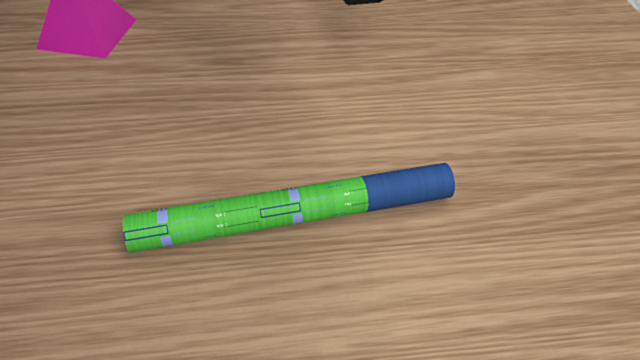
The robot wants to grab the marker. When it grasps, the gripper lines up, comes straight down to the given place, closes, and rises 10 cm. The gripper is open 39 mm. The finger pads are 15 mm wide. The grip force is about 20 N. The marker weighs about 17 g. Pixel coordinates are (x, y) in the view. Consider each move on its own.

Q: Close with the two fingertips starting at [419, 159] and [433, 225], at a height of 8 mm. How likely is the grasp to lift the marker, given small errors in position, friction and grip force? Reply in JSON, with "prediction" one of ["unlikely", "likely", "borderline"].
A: {"prediction": "borderline"}

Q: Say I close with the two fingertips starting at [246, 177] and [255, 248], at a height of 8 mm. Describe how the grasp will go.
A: It's held firmly, and lifts cleanly.

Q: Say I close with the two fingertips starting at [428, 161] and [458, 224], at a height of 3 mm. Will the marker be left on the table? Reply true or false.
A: false
